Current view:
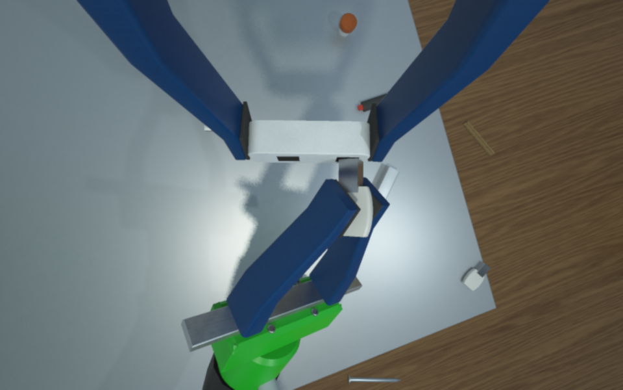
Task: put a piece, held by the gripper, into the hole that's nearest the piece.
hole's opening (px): [346, 159]
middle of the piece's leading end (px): [351, 160]
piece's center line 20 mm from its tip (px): [350, 200]
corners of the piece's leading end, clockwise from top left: [339, 159], [357, 158], [363, 161], [345, 162]
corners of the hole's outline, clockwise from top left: [336, 156], [359, 157], [356, 162], [335, 161]
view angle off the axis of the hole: 77°
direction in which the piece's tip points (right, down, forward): [0.03, -1.00, 0.06]
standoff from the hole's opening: 0.5 mm
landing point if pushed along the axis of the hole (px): [351, 159]

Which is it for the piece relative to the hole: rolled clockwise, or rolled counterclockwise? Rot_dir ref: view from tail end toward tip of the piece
counterclockwise

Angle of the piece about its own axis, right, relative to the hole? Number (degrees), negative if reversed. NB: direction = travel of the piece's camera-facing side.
-25

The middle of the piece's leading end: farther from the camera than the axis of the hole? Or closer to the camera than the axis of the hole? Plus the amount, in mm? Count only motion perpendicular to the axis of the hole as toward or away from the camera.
Unclear from this view: somewhere between 5.0 mm closer and 5.0 mm farther. I'd look again from closer, or from another side.

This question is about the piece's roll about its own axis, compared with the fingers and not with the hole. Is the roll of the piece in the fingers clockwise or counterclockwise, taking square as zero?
clockwise

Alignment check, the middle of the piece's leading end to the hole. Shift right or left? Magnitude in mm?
2.2 mm left

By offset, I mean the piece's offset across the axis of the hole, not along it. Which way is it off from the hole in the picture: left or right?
Right

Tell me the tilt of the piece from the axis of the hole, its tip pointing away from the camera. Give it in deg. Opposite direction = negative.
-3
